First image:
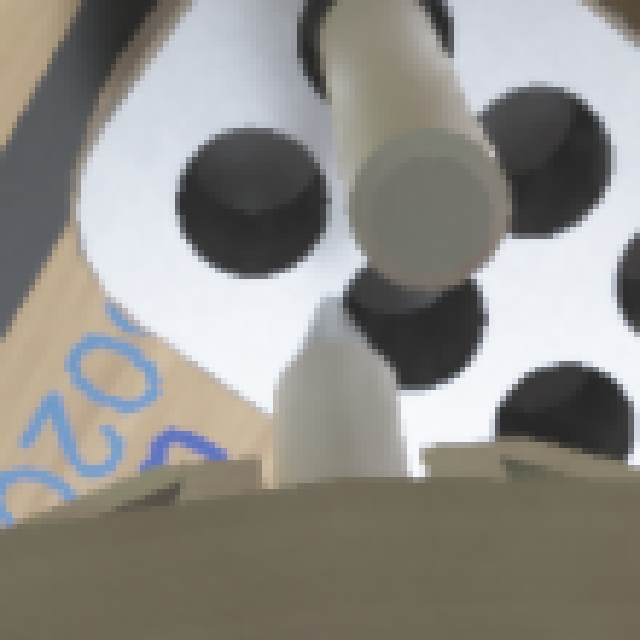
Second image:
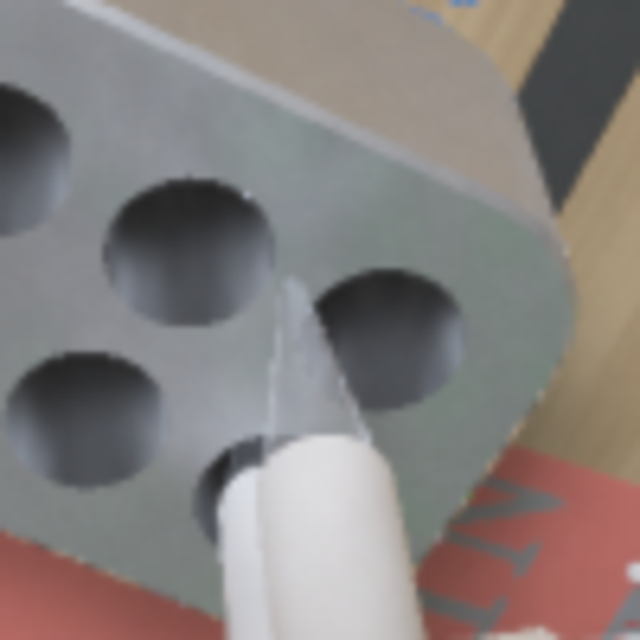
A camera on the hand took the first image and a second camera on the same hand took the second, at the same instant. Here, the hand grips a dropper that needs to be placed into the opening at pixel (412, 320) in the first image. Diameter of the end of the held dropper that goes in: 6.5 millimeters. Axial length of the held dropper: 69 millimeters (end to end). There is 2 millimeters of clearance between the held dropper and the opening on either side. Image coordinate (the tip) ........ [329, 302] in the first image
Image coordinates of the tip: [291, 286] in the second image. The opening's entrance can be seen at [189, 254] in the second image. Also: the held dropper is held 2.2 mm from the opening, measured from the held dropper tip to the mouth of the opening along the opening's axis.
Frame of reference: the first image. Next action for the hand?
Shift the dropper 5.3 mm right and 3.0 mm away from the camera. Then slide it straight in.
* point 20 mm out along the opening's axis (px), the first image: [434, 413]
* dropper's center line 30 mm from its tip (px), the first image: [340, 450]
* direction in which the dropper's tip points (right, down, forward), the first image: [-0.03, -0.38, 0.92]
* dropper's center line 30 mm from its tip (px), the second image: [341, 598]
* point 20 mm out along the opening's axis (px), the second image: [202, 442]
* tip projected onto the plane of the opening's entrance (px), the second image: [289, 268]
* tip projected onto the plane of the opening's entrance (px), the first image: [328, 293]
